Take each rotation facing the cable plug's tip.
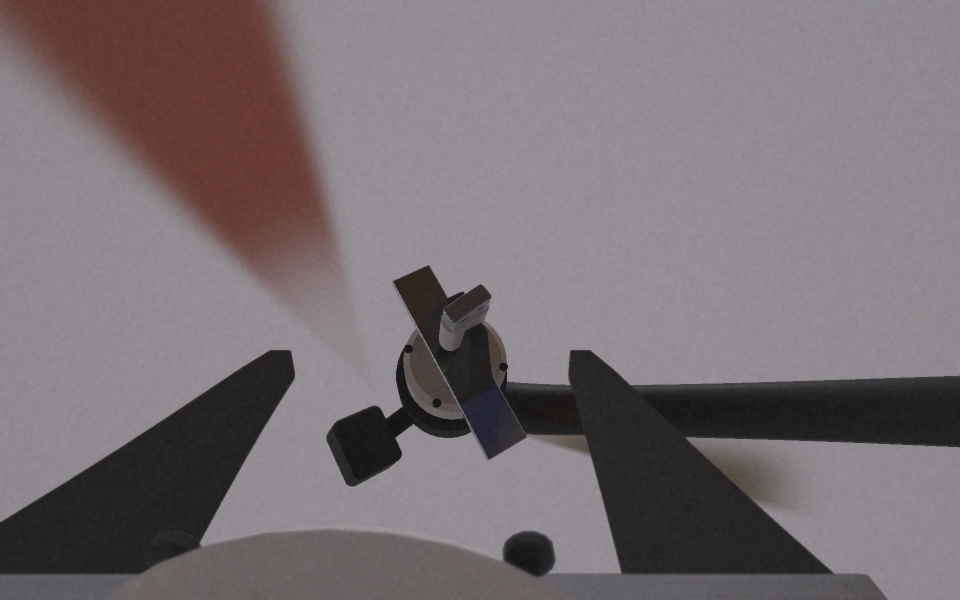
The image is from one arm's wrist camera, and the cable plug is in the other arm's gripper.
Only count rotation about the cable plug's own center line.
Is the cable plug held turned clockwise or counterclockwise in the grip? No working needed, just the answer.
counterclockwise
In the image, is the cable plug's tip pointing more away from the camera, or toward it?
toward
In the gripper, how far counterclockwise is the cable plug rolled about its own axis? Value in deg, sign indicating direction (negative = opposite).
9
